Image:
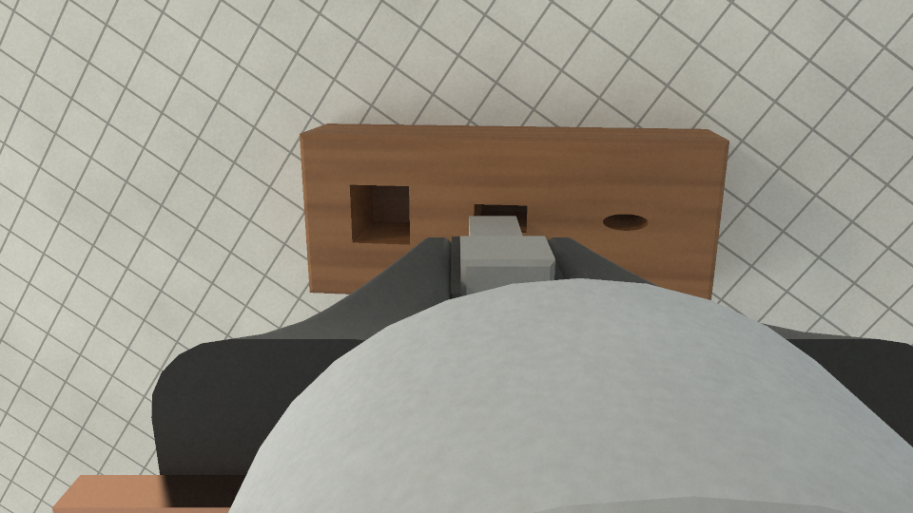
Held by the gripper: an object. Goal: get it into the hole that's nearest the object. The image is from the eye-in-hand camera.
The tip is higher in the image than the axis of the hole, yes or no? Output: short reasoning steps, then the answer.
Tip at (492,226), hole at (500,218)
Gap along the axis ≈ 1.8 mm
Pushed straight in, it lands at (492,224)
Its miss has a component of 6.2 px toward the bottom of the picture
Scale that way ≈ 3.83 px/mm
Offset = 6.2 / 3.83 = 1.6 mm
=> no

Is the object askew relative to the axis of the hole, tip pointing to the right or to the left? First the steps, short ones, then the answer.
Tip at (492,226)
30 mm back along its center line: (499,262)
If it were straight, that would be at (481,261)
The difference has a component of 17.5 px to the right
At about 4.75 px/mm, that's 17.5 / 4.75 = 3.7 mm
Its back end leans asin(3.7 / 30) = 7° that way, so its tip points to the left
=> left

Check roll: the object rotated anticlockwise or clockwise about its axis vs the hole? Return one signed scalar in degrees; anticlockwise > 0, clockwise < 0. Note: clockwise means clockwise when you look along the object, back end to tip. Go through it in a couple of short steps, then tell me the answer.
Across its tip, its midline runs from (468,226) to (515,226)
Matched to the hole, that would run from (468,226) to (515,226)
So it's rolled about 0°
=> 0
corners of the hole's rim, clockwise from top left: (473,204), (527,205), (526,233), (473,231)
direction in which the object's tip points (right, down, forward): [0.00, -0.30, 0.95]
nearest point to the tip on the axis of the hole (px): (499,220)
